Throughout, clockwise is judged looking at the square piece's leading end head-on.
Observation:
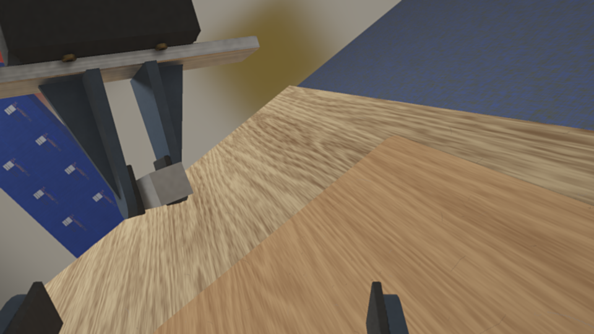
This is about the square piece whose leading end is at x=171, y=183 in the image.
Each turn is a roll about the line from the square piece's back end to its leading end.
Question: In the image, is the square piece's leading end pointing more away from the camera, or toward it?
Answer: Toward
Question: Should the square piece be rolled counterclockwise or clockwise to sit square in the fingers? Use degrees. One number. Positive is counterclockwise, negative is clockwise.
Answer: -5
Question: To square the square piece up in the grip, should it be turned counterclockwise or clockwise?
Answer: Clockwise
